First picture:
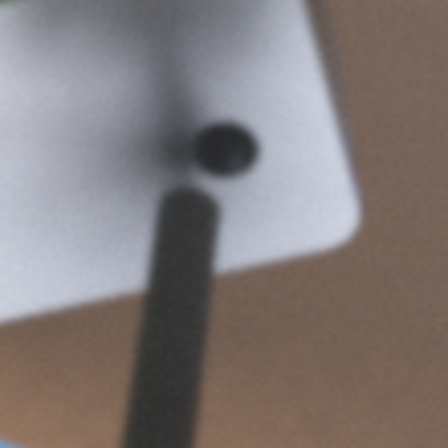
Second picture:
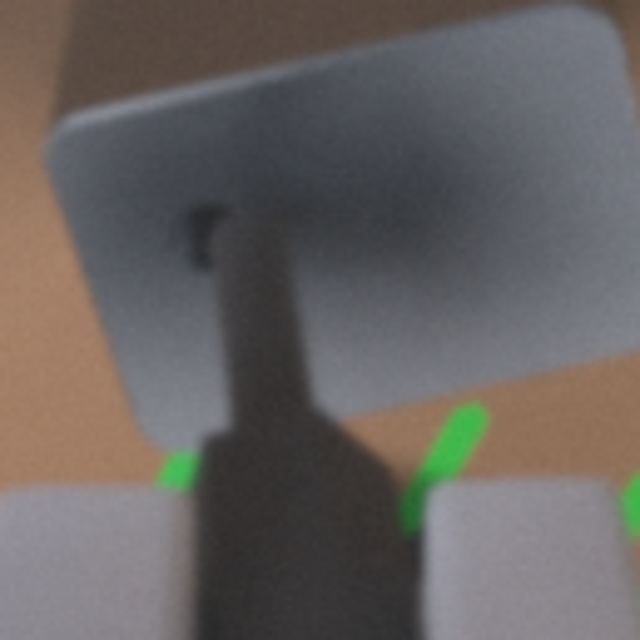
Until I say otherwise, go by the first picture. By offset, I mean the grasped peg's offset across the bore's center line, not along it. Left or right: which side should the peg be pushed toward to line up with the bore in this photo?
right
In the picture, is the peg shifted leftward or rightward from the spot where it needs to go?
It's shifted leftward.
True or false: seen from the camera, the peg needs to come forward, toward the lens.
True
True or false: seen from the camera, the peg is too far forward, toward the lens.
False
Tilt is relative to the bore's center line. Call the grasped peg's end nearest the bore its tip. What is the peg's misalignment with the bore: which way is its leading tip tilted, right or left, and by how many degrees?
Right, 6 degrees
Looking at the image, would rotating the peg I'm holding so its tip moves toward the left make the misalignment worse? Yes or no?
No
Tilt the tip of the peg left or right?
Left
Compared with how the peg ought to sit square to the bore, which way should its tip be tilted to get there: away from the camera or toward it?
Away from the camera
